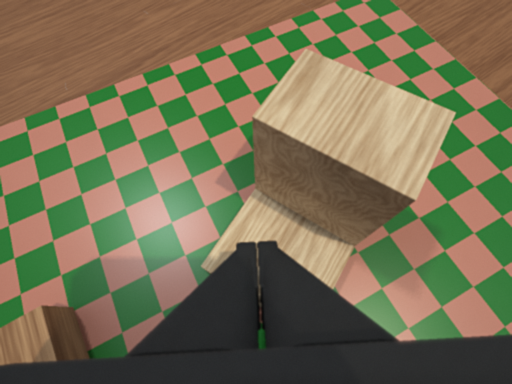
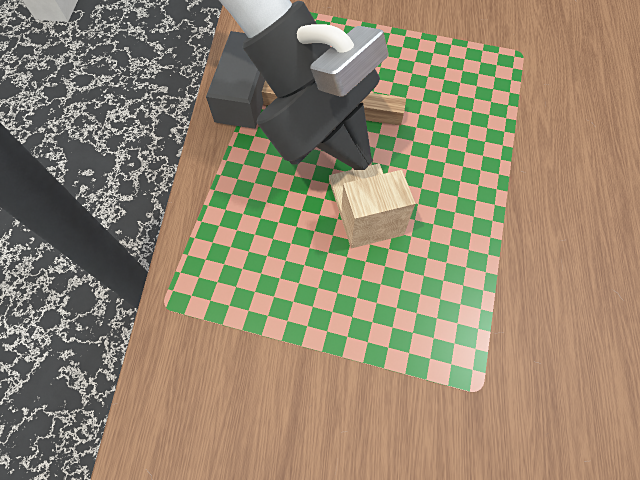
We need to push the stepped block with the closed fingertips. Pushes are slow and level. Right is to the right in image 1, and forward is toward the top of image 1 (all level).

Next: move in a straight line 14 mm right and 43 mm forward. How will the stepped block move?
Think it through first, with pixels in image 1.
The push goes from (257, 260) to (288, 164).
In image 1, it goes mostly up.
The center of mass is at (322, 179). Projected to the push's height, it's at (324, 174).
The push's line passes left of the center of mass.
Pushing up, left of the center of mass, turns it clockwise.
Answer: It slides, and turns clockwise by about 20° (seen from above).

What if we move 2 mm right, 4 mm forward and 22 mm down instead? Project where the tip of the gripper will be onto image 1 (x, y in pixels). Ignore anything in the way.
(262, 259)

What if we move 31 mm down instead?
(257, 272)

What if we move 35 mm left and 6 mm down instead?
(173, 263)

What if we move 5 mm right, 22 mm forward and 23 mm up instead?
(271, 184)
